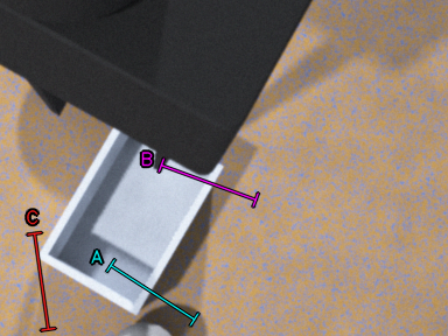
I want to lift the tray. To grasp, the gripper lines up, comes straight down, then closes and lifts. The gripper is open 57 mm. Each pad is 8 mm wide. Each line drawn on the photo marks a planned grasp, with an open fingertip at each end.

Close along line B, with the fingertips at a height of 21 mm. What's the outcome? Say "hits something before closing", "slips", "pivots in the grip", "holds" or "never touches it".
holds
